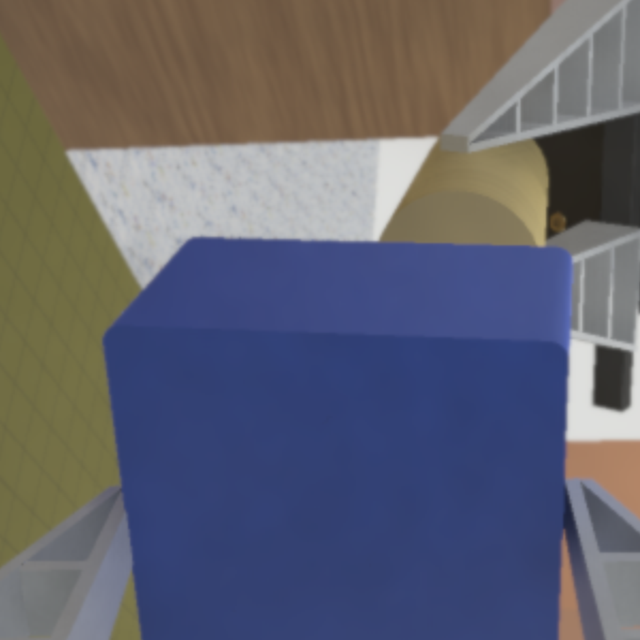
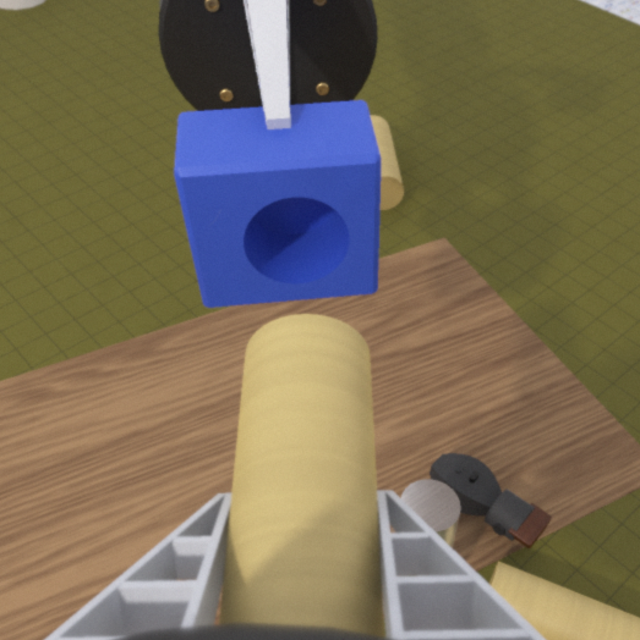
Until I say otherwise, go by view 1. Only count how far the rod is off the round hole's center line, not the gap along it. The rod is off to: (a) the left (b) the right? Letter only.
b

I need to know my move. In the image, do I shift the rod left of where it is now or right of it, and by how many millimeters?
Left of it, 5.9 mm

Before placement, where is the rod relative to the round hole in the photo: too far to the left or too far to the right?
It's too far to the right.

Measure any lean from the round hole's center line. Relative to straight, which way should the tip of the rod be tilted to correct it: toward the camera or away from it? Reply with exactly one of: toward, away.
away
